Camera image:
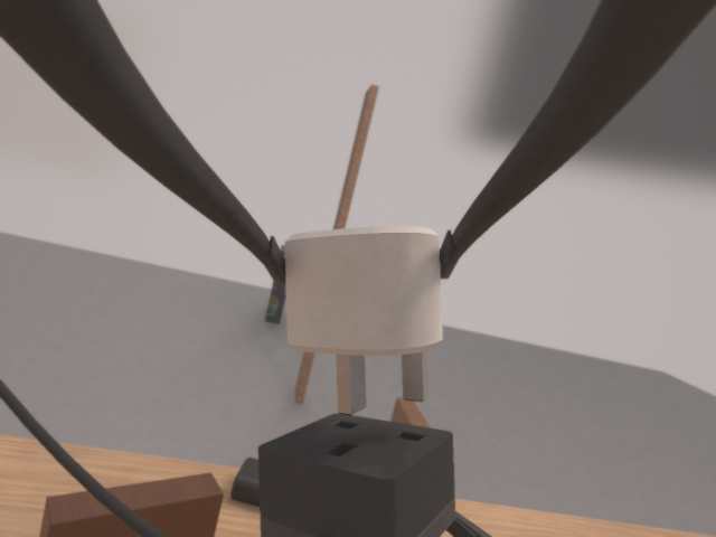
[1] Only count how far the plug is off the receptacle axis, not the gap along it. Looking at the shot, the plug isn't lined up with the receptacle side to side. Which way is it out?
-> Right
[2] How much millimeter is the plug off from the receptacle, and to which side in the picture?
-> 2.7 mm to the right
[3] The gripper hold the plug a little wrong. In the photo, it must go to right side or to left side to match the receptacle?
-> Left side
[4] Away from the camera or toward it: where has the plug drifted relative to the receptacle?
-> Away from it
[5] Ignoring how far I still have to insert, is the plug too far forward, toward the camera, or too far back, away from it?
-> It's too far back.
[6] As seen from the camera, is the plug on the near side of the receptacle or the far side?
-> far
